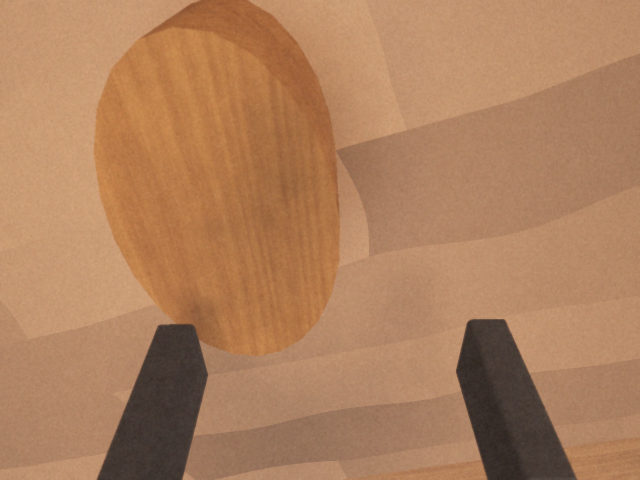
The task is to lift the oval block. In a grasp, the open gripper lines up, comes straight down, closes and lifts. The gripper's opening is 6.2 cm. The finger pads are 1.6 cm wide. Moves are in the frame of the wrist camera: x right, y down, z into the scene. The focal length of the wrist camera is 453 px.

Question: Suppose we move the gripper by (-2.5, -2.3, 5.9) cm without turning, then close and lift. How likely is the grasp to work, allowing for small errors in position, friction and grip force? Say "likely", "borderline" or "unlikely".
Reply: likely

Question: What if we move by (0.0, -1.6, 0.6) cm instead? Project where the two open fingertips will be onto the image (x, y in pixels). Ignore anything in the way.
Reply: (208, 283) and (453, 279)

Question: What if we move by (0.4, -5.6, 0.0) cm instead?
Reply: (220, 118) and (479, 111)

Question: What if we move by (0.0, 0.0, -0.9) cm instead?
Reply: (192, 360) and (473, 356)

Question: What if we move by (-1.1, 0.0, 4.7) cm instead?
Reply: (205, 317) and (385, 314)

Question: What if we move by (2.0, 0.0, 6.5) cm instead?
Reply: (297, 309) and (458, 306)

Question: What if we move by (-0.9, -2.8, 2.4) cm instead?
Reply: (192, 235) and (403, 231)

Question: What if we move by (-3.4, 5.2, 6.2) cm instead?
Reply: (154, 448) and (318, 447)

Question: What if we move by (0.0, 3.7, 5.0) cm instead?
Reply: (239, 420) and (415, 418)
